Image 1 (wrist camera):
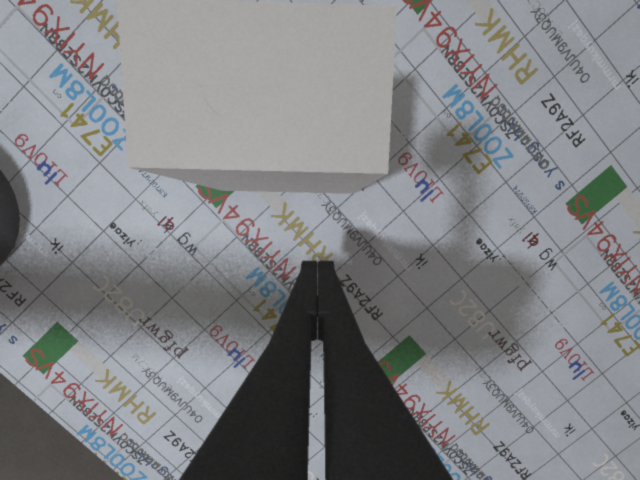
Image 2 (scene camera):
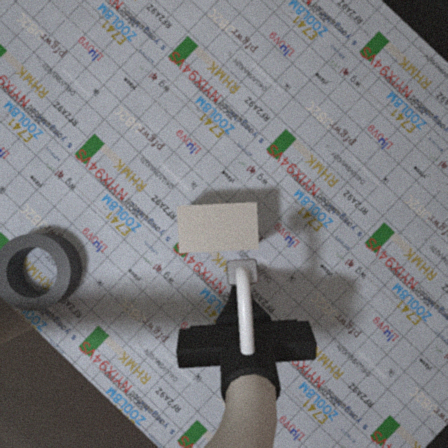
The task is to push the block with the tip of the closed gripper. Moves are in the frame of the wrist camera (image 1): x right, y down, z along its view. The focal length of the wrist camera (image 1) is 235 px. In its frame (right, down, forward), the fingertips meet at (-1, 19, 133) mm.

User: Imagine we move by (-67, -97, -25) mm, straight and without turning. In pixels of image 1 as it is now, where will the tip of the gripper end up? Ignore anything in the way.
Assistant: (171, 72)

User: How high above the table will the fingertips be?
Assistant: 82 mm

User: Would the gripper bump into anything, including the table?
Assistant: Yes

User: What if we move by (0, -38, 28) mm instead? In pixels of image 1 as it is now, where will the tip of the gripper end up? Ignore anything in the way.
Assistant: (318, 213)

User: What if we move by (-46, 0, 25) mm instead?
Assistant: (250, 268)

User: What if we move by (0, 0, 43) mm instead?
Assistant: (318, 265)

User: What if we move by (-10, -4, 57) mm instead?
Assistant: (306, 259)

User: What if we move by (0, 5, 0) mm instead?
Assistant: (317, 282)

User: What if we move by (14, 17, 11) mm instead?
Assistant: (341, 298)

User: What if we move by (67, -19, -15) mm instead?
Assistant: (449, 240)
